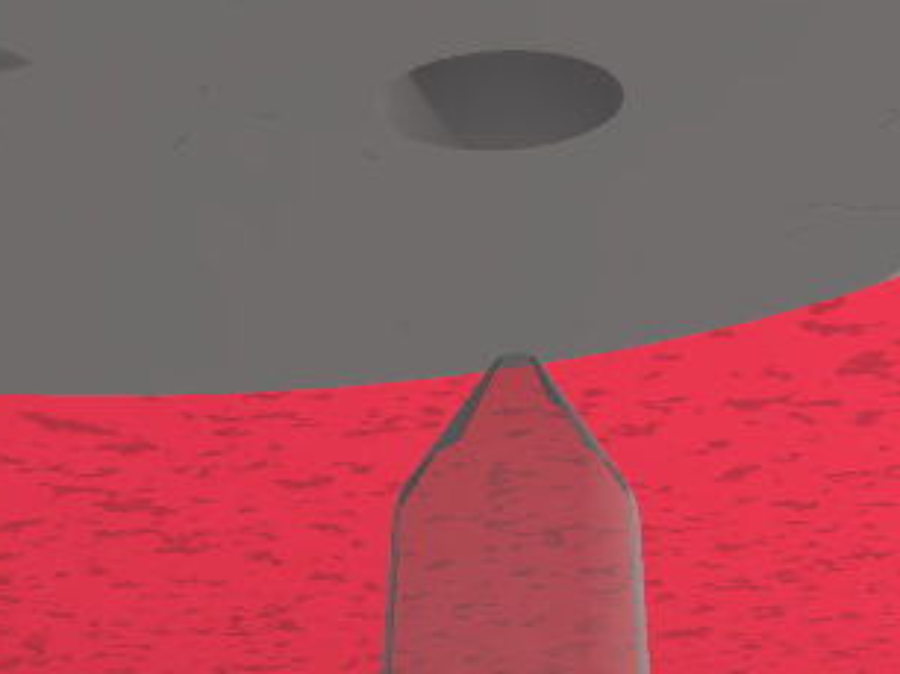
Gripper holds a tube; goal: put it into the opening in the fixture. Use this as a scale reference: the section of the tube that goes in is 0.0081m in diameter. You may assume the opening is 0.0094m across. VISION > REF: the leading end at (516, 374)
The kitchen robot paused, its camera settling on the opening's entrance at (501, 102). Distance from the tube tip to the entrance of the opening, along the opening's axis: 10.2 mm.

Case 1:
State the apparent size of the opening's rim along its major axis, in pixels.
246 px
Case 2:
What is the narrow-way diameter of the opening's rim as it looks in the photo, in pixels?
99 px
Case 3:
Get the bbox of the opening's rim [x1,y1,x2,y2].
[378, 50, 624, 150]
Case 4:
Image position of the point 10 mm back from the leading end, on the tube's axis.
(515, 588)
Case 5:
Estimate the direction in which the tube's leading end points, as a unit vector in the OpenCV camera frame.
[-0.01, -0.44, 0.90]
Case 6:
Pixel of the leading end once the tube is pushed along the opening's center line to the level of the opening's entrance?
(504, 111)
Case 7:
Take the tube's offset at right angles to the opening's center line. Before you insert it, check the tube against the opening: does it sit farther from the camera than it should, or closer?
Farther
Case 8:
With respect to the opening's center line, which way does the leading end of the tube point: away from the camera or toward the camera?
Away
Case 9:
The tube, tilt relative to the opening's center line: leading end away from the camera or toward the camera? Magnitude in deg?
Away, 32°
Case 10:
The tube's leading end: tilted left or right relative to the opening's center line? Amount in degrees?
Right, 2°
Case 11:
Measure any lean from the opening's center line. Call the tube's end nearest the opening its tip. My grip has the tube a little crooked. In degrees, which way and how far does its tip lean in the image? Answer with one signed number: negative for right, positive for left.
-2°
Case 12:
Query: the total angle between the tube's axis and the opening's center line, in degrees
32°
